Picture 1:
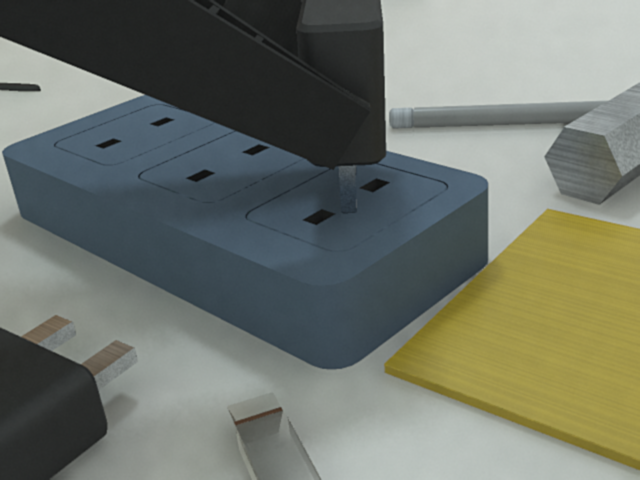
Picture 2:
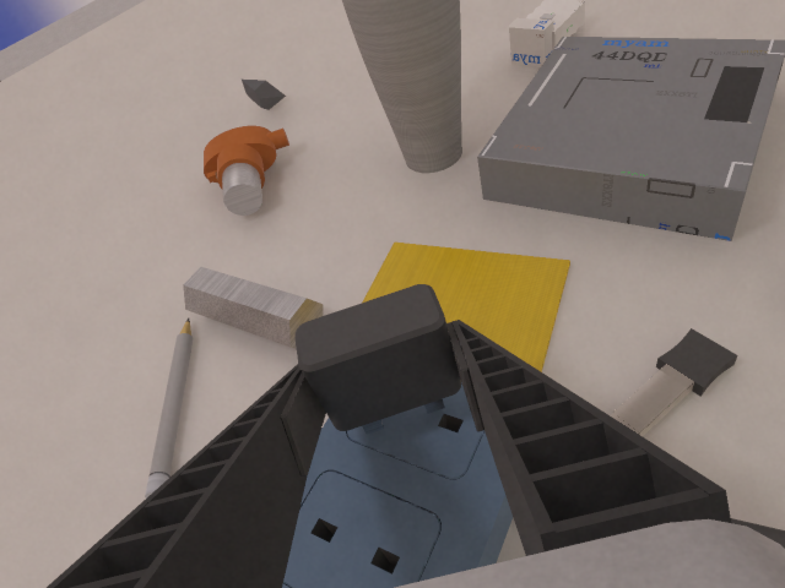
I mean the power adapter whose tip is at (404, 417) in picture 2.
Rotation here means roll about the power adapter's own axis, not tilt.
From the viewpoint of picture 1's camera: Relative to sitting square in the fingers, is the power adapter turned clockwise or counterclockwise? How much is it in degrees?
counterclockwise, 5°
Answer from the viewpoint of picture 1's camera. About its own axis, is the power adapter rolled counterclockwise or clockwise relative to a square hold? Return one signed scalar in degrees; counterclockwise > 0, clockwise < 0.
5
